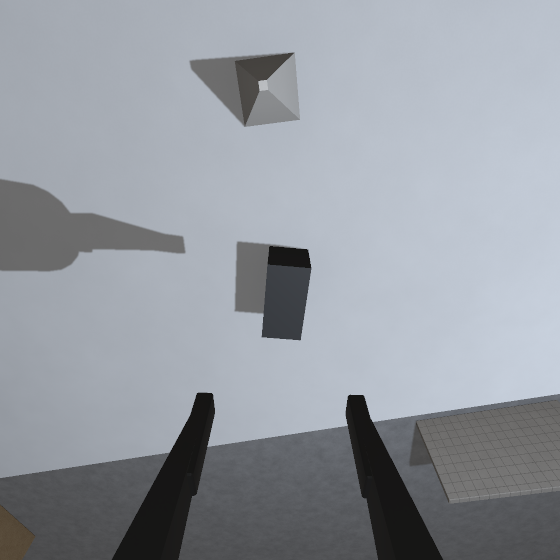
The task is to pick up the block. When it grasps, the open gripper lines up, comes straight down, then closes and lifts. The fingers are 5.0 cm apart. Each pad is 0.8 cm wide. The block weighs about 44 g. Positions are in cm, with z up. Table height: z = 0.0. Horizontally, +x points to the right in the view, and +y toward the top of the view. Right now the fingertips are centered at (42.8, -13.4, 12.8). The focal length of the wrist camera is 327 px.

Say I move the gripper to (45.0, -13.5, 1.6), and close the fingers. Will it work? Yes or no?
No
